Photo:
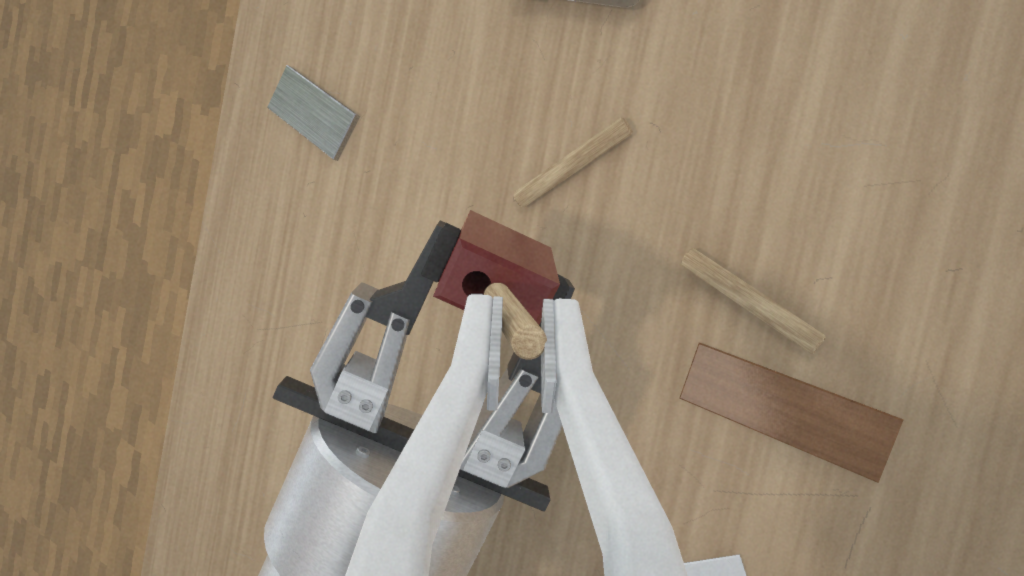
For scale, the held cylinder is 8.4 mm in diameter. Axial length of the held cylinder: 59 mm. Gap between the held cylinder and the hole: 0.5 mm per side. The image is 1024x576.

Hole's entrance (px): (476, 285)
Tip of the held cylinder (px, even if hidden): (496, 295)
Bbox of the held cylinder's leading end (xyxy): [485, 284, 508, 306]
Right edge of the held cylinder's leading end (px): (508, 296)
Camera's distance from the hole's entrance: 22.2 cm
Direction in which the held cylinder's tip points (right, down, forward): [-0.15, -0.17, 0.97]
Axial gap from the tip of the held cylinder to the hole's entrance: 2.4 mm
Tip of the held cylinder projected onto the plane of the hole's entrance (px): (497, 293)
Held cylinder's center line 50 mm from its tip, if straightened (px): (492, 352)
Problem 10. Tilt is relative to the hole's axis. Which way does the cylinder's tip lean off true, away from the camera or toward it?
Away
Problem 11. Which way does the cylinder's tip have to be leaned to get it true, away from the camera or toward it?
Toward
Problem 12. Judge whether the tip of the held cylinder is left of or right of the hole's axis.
Right
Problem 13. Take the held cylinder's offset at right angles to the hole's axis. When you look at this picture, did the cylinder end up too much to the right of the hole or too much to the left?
right
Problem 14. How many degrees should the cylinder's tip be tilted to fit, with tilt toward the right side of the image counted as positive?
8°
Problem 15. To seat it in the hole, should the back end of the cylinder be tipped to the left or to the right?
left
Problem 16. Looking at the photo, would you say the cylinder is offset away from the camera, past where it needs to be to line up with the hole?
Yes
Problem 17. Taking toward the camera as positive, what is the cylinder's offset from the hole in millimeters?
-1.9 mm
